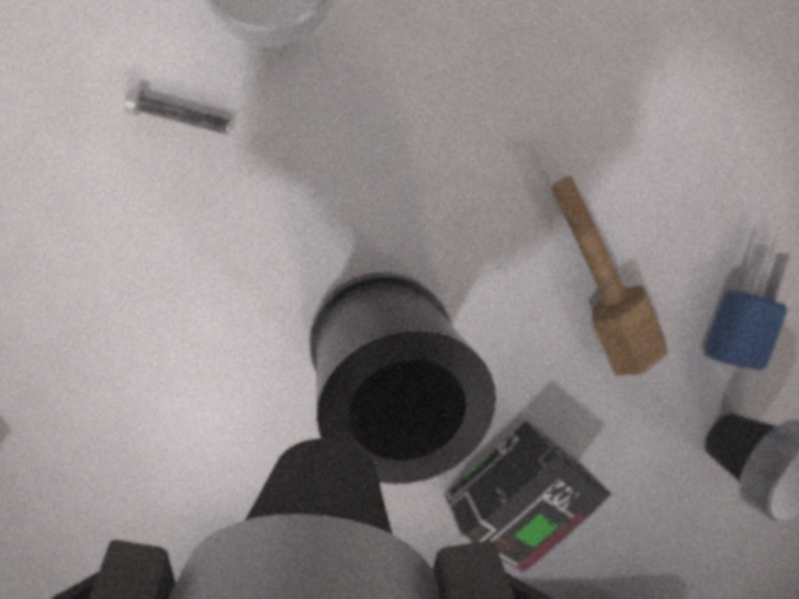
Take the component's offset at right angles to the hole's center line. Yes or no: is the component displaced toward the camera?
No

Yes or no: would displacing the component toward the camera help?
Yes

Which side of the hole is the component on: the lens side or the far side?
the far side

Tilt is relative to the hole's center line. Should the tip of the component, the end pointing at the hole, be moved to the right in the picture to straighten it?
No

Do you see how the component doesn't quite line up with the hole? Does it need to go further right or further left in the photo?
It needs to go further right.

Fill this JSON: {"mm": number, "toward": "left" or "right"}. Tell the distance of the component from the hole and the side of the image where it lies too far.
{"mm": 16.8, "toward": "left"}

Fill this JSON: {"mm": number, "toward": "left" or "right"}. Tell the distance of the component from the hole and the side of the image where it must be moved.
{"mm": 16.8, "toward": "right"}

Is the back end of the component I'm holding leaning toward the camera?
No.
